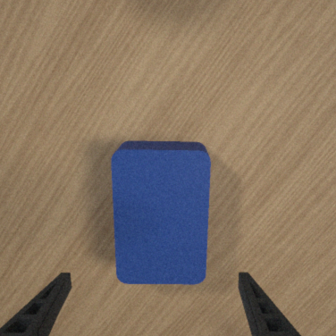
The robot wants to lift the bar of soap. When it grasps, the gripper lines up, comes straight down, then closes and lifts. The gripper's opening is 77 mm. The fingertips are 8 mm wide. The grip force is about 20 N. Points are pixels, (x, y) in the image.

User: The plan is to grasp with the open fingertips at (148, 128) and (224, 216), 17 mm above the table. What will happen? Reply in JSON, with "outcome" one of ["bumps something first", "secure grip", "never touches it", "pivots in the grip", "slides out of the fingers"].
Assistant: {"outcome": "slides out of the fingers"}
